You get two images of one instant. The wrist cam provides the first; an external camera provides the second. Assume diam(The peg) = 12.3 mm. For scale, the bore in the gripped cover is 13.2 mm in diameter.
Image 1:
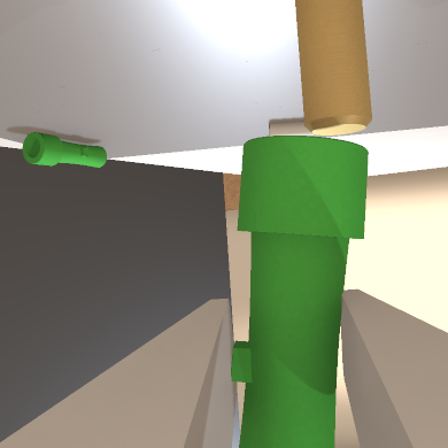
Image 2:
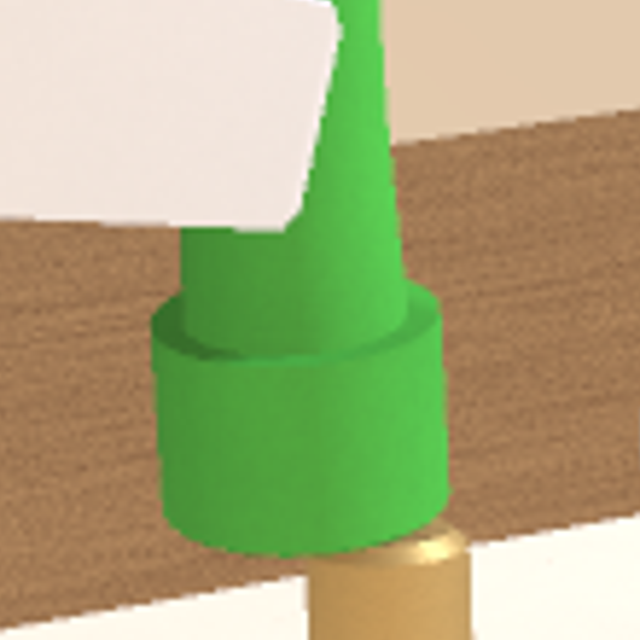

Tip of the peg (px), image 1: (338, 130)
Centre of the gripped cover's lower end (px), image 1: (305, 148)
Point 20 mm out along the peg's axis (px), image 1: (347, 240)
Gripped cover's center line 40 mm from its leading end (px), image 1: (290, 391)
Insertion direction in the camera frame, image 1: [-0.07, -1.00, 0.06]
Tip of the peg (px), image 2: (386, 529)
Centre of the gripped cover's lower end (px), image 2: (306, 504)
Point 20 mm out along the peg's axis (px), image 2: (375, 265)
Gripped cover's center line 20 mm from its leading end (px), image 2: (290, 245)
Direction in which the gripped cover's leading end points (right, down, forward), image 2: [0.05, 0.93, 0.37]
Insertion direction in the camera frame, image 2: [0.03, 0.97, 0.24]
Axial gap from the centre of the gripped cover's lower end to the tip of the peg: 3.9 mm
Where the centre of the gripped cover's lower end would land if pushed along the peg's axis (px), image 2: (308, 555)
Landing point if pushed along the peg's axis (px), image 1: (303, 125)
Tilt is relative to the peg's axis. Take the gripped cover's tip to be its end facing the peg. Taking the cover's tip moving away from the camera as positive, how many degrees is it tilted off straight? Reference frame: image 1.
1.9°
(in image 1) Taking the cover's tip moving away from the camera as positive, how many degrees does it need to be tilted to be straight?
-1.9°
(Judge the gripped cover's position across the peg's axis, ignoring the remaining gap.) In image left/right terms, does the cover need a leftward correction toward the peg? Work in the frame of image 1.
No
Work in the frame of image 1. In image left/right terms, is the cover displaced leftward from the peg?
Yes
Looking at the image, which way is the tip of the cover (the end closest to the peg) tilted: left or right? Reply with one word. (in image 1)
right
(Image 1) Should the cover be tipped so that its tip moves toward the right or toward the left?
Its tip should move toward the left.
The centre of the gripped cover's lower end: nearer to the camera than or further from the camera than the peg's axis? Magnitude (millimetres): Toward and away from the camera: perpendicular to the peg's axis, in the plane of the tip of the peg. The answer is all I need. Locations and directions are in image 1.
Nearer, 6.6 mm
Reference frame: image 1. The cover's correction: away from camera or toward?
Away from the camera.
